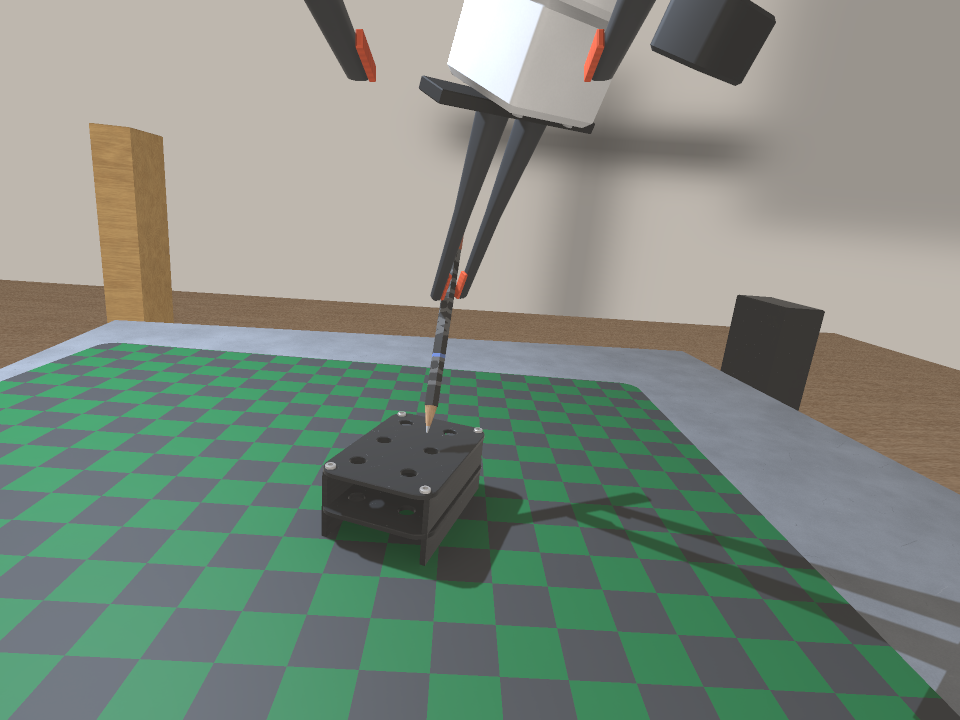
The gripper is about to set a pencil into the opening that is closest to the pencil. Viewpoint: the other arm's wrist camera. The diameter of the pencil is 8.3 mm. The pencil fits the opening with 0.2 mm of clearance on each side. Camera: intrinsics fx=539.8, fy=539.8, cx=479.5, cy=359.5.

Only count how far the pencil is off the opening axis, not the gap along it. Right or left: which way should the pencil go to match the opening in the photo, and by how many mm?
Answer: Right, 3.3 mm
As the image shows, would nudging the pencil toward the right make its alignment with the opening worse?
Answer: No
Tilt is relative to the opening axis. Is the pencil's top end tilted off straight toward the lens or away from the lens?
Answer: Away from the lens, 29 degrees.
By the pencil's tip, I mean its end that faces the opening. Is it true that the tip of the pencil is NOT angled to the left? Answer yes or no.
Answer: no
